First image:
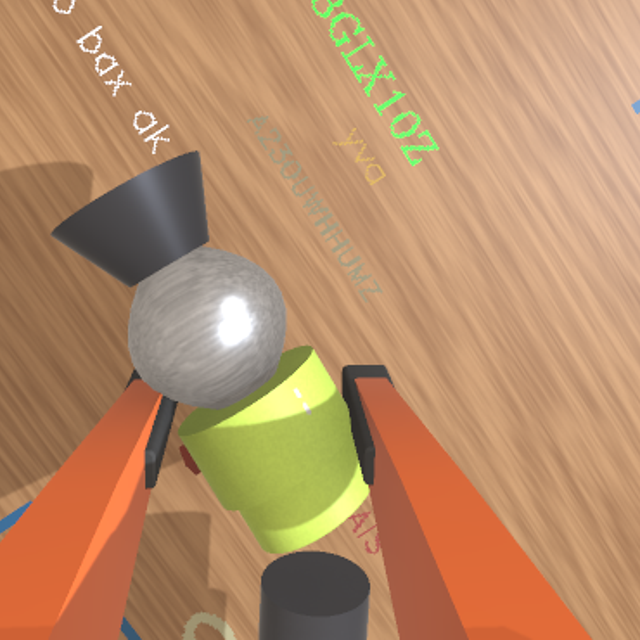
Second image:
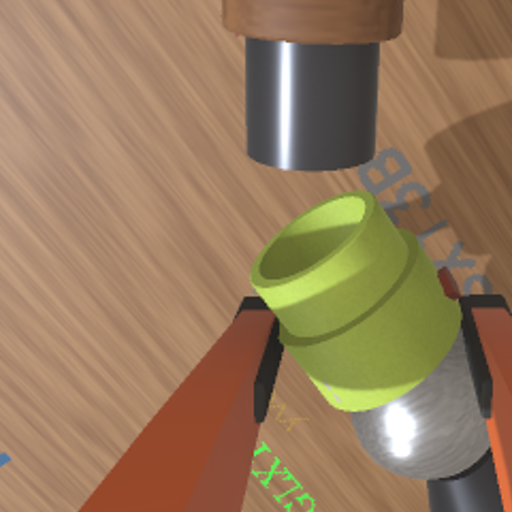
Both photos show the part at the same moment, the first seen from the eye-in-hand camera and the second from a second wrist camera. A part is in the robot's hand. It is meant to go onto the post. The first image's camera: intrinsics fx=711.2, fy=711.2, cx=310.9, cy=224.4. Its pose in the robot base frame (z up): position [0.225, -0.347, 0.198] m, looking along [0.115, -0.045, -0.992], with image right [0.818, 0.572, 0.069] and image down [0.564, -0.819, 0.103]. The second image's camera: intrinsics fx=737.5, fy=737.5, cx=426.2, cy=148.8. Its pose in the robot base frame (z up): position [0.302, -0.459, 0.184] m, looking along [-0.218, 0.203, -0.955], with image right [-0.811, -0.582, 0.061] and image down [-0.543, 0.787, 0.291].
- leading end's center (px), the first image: [317, 507]
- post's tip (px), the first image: [315, 581]
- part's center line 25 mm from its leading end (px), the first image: [258, 410]
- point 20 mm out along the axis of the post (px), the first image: [320, 494]
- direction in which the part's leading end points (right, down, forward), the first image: [0.51, 0.86, 0.05]
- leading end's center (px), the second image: [312, 236]
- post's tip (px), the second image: [311, 150]
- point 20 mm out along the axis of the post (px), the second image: [309, 247]
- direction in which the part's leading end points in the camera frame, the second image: [-0.49, -0.80, -0.36]
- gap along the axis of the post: 17.4 mm
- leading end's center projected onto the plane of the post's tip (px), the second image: [313, 151]
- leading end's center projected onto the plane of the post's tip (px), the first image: [313, 582]

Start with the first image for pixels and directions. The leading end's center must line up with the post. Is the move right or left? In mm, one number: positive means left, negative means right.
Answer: -0.4

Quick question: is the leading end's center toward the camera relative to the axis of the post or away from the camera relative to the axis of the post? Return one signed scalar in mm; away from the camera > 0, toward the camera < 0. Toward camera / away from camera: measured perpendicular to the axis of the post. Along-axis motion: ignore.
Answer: -0.4

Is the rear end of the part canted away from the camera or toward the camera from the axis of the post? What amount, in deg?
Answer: away, 1°

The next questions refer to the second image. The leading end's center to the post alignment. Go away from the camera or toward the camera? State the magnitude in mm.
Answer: away, 0.4 mm
